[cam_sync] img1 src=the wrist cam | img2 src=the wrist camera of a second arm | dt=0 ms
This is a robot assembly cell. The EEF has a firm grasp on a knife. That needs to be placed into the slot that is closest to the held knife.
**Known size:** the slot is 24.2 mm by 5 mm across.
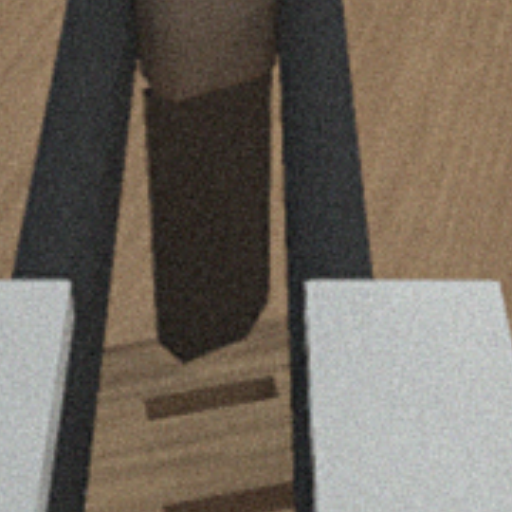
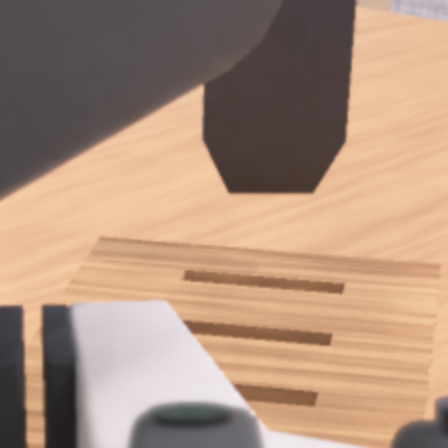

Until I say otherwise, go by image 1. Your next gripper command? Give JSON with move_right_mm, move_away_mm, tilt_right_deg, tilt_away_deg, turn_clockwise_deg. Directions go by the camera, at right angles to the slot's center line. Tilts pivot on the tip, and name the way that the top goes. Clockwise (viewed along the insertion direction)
{"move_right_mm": -0.7, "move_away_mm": 0.8, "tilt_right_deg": 0, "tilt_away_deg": 0, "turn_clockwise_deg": 15}

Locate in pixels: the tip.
(214, 349)

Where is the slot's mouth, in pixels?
(211, 397)

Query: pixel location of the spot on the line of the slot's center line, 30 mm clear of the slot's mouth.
(208, 282)

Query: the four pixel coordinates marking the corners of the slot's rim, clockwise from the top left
(143, 398), (273, 375), (279, 397), (147, 421)

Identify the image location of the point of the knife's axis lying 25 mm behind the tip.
(212, 247)

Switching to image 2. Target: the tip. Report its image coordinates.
(270, 193)

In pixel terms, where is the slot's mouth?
(262, 282)

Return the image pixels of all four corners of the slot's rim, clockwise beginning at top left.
(185, 270), (345, 283), (342, 294), (180, 280)

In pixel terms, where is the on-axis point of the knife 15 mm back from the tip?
(276, 91)

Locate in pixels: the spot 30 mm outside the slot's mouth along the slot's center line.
(274, 82)

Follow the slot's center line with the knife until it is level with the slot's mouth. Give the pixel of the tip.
(265, 284)

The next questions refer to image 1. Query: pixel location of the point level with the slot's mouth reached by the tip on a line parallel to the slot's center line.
(215, 401)
